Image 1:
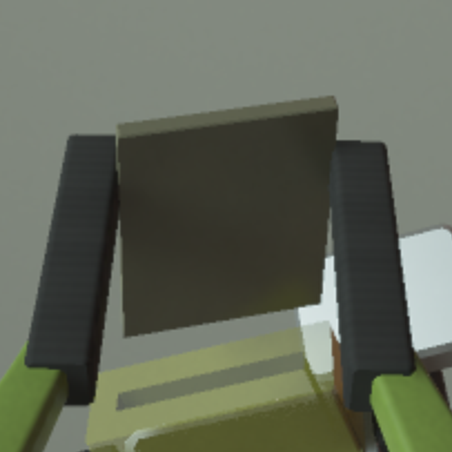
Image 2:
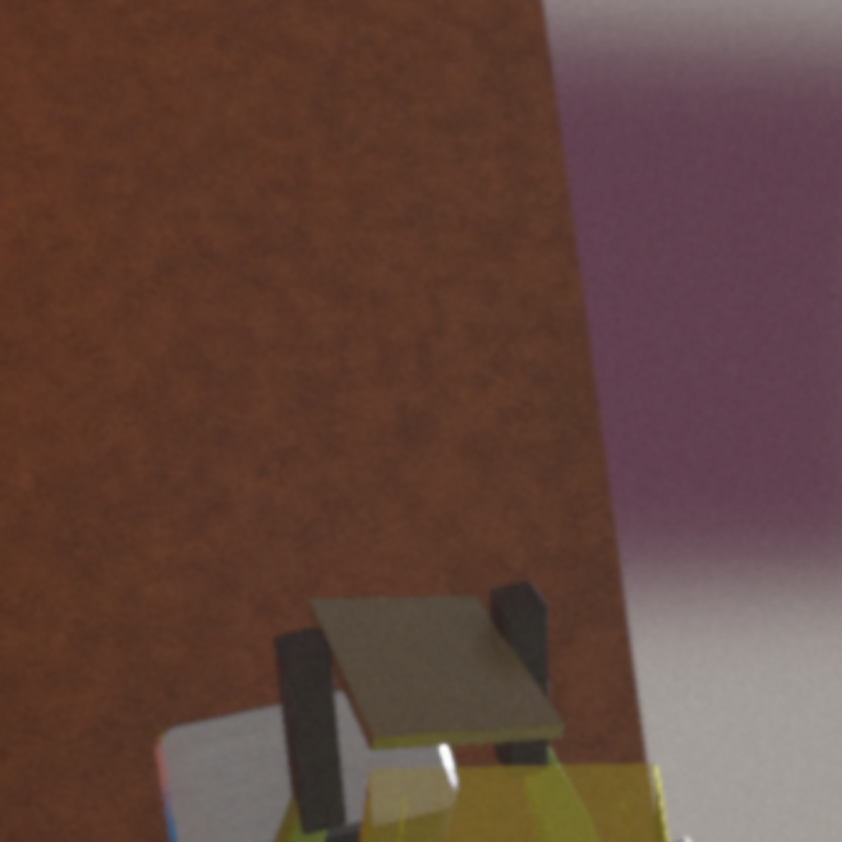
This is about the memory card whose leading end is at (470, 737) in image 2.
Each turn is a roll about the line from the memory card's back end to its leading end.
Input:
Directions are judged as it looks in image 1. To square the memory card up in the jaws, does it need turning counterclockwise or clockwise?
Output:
clockwise
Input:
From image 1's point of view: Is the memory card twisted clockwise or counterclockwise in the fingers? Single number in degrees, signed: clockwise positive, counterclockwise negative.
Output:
-12
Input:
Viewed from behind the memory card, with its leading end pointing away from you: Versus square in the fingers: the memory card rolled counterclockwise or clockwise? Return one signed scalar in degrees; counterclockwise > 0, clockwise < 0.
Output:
12
